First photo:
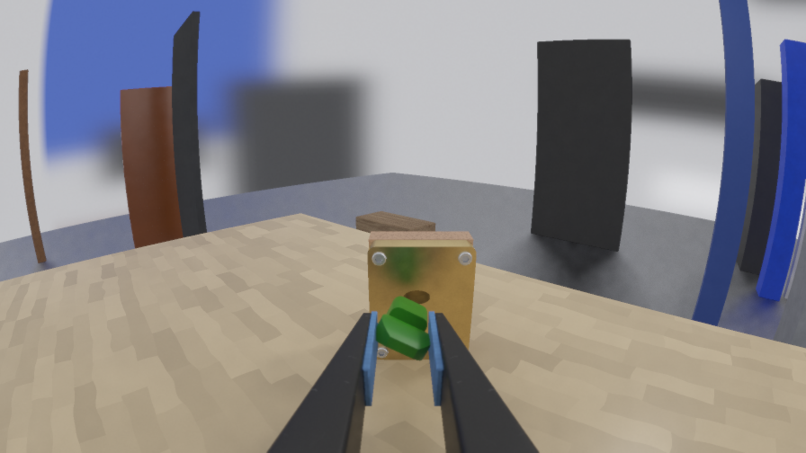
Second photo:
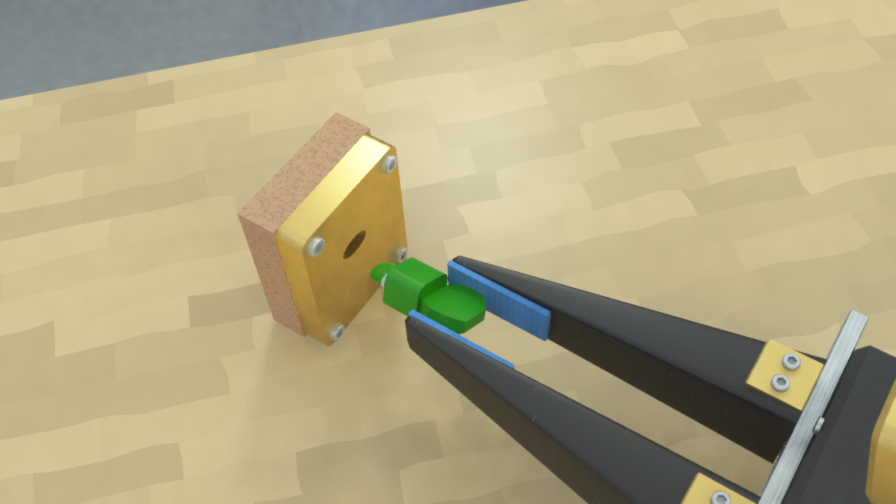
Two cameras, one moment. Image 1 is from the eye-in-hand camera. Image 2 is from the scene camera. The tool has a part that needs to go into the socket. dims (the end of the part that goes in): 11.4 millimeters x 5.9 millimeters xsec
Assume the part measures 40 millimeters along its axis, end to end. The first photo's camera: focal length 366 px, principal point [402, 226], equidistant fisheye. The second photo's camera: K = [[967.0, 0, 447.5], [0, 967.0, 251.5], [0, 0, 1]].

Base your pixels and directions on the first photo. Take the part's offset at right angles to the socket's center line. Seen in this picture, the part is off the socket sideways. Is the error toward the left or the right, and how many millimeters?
Toward the left, 4.8 mm
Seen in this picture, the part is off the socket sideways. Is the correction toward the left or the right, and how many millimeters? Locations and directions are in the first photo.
Toward the right, 4.8 mm
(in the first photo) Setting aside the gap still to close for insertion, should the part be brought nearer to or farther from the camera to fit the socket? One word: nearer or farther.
farther
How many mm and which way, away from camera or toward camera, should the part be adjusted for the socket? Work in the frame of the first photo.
1.7 mm away from the camera.
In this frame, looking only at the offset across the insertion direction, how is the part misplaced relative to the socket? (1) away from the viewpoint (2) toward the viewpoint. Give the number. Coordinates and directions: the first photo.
2
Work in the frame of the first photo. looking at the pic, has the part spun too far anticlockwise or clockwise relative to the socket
clockwise
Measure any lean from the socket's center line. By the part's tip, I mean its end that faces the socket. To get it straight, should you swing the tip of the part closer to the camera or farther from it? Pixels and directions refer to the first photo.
closer
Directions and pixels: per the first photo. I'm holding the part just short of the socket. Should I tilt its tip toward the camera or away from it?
Toward the camera.
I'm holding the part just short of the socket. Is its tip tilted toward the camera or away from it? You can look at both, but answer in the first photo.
Away from the camera.
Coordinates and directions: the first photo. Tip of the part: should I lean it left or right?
Left.
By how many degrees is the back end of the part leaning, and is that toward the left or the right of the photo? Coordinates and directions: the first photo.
3°, toward the left.
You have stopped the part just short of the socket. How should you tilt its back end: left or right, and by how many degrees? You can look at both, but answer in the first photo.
Right, 3°
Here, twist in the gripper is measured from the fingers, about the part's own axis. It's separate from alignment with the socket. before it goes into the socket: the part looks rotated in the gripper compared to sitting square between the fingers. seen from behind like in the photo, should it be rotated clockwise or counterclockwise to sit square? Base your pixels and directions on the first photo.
counterclockwise
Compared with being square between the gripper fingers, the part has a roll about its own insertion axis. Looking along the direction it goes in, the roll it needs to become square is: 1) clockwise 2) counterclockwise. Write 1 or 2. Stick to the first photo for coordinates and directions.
2
